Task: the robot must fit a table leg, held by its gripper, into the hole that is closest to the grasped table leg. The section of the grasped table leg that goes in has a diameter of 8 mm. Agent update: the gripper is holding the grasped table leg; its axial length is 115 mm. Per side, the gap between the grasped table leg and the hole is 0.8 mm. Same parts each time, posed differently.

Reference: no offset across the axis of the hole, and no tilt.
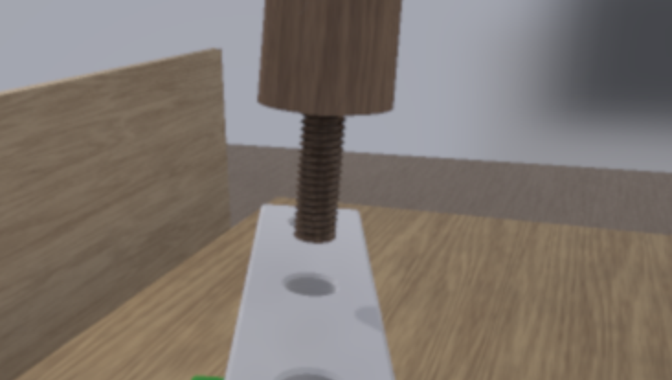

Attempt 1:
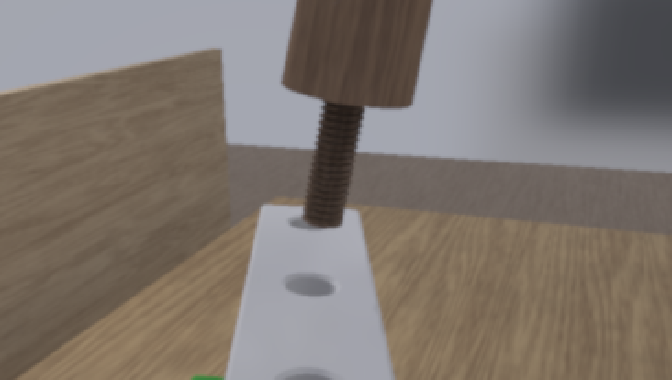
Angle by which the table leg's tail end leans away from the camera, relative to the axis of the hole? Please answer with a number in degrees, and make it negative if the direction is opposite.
-1
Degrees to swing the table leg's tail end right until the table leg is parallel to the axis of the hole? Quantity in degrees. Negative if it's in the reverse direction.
-6
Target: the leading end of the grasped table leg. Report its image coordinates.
[321, 221]
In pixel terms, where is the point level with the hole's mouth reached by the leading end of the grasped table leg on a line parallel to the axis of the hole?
[317, 274]
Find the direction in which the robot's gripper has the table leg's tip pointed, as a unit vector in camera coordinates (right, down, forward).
[-0.13, 0.90, 0.41]
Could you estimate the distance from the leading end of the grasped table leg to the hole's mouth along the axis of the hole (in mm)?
11

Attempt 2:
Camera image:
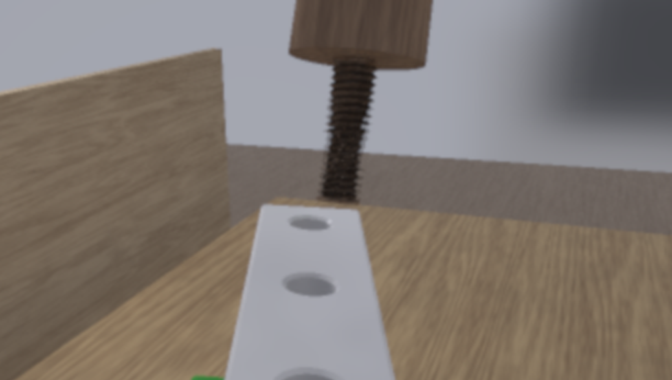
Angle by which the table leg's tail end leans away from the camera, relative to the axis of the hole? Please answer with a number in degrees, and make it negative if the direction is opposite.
+14
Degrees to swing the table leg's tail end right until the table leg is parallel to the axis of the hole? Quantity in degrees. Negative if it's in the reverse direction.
-2
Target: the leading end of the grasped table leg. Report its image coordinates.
[337, 202]
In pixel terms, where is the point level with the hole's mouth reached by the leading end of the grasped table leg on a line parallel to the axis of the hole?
[329, 292]
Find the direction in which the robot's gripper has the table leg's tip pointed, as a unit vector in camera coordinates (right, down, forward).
[-0.11, 0.98, 0.16]
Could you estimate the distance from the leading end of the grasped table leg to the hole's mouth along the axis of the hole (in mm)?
17

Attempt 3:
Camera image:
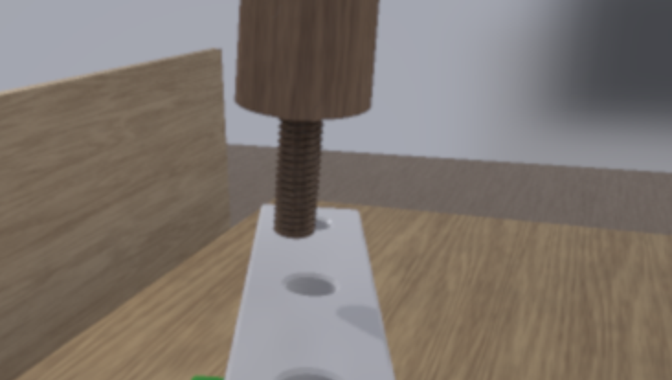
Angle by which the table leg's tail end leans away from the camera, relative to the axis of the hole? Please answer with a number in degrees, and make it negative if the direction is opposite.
-6
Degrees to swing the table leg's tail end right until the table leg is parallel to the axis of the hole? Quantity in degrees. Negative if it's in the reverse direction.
0
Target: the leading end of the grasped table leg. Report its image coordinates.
[294, 230]
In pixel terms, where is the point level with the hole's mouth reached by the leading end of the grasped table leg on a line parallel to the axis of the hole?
[290, 280]
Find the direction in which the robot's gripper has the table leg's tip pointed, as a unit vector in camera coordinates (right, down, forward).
[-0.03, 0.88, 0.47]
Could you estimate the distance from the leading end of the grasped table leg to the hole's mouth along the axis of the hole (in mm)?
10

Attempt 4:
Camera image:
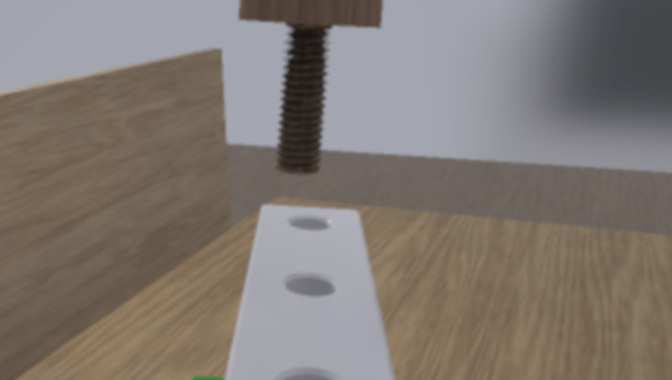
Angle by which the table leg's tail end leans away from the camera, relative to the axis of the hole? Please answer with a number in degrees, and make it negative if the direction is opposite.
+3
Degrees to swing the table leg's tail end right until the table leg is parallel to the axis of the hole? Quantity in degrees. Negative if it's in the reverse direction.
-1
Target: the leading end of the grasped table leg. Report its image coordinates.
[297, 170]
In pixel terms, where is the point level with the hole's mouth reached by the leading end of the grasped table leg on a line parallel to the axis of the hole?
[289, 286]
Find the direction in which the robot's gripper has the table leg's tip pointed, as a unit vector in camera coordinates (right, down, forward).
[-0.05, 0.94, 0.34]
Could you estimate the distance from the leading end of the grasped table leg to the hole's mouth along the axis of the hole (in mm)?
22

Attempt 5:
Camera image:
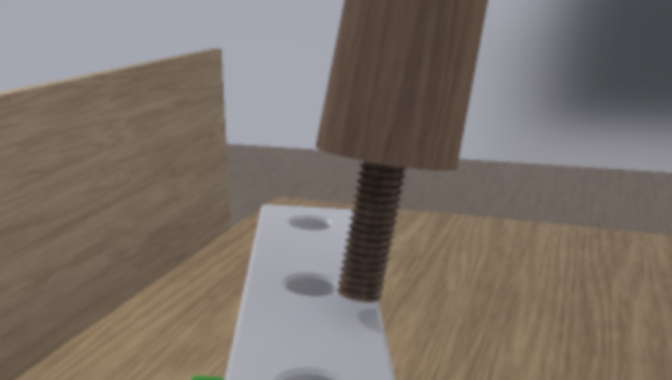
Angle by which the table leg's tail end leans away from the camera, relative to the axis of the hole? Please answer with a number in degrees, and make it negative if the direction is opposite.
+7
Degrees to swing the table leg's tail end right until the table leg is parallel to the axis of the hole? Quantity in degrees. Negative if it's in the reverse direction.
-5
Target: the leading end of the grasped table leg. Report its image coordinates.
[358, 295]
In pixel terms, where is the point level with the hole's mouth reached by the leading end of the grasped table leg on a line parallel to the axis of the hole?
[357, 309]
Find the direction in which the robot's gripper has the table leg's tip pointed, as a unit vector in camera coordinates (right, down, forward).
[-0.13, 0.95, 0.28]
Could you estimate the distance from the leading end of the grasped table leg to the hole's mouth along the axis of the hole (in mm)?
3

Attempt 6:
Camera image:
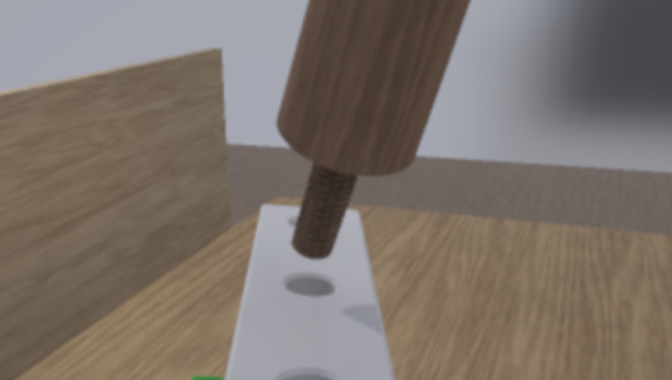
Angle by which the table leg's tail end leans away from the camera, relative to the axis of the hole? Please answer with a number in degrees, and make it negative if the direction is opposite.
-18
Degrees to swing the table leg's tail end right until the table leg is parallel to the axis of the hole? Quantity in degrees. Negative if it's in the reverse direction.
-10
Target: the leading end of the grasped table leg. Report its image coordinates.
[311, 246]
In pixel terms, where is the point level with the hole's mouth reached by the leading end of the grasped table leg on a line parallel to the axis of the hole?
[308, 284]
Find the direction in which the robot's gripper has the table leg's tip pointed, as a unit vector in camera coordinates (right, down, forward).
[-0.17, 0.73, 0.66]
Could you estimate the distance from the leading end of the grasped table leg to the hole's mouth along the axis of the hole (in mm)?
8

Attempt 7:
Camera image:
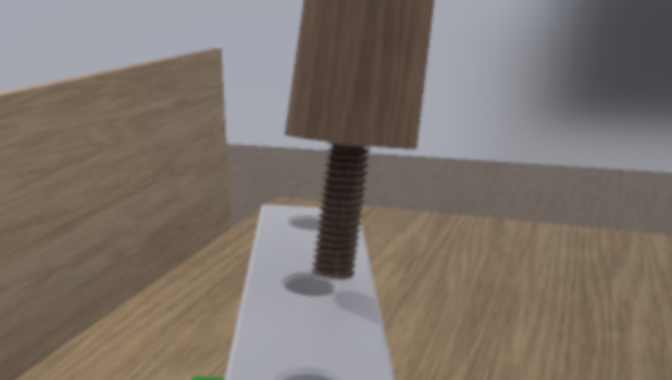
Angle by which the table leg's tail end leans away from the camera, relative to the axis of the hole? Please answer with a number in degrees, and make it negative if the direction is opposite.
+9
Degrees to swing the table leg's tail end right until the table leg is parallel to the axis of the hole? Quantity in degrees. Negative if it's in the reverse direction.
-2
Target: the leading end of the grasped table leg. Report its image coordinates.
[332, 274]
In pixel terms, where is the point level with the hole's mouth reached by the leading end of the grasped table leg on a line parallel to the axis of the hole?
[331, 290]
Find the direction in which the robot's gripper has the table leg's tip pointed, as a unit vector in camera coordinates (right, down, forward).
[-0.10, 0.97, 0.24]
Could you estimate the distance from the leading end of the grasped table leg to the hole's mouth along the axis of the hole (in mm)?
3
